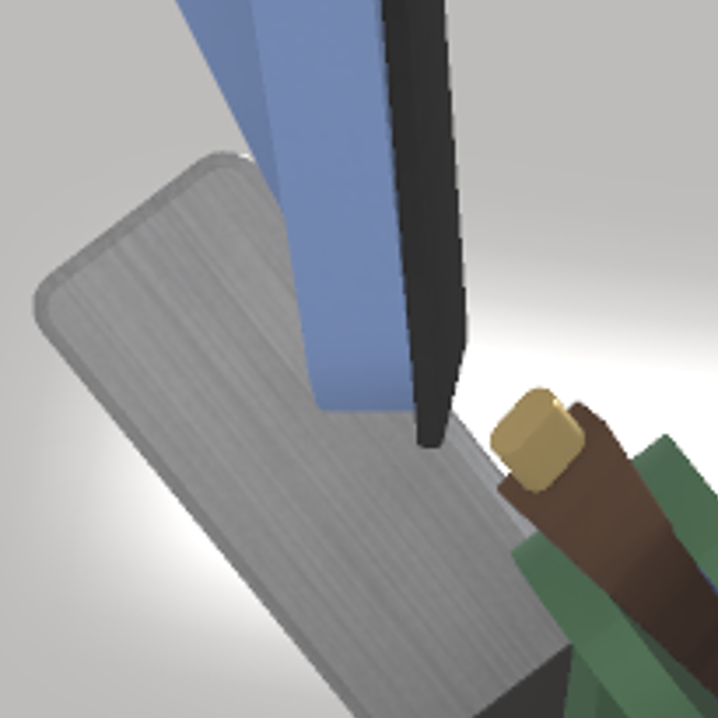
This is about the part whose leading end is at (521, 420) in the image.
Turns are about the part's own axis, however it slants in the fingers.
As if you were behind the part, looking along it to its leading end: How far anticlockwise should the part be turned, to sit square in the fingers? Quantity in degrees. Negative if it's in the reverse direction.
12
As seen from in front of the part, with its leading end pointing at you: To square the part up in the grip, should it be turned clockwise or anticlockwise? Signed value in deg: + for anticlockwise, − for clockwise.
-12
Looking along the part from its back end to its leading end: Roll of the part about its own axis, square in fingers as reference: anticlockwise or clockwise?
Clockwise
